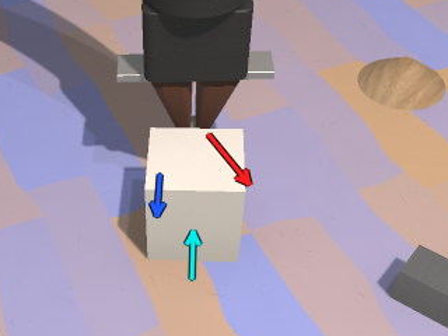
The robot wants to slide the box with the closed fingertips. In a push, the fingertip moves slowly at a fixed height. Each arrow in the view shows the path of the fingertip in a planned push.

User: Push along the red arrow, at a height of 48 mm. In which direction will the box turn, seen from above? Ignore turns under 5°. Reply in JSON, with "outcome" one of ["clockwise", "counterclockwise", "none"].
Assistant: {"outcome": "clockwise"}

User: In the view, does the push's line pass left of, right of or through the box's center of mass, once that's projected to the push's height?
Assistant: Right of it

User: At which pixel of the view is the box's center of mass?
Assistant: [194, 195]

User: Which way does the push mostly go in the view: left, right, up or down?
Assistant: down

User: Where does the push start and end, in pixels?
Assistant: From [209, 135] to [248, 183]
